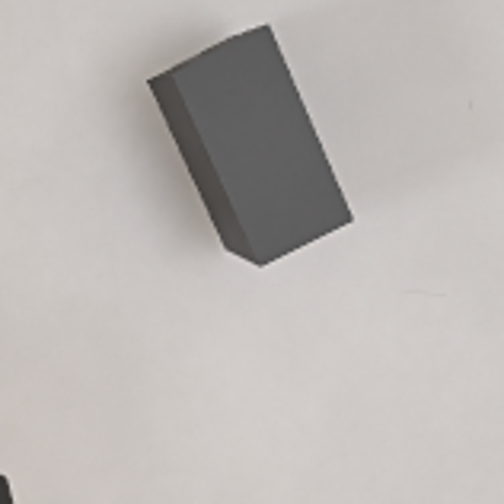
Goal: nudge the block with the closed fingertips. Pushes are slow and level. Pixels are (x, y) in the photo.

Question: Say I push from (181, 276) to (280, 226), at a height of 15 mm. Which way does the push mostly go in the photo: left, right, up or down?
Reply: right

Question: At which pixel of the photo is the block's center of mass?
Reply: (245, 146)

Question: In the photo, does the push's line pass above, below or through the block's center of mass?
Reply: Below it

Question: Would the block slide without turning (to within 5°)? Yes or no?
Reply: No
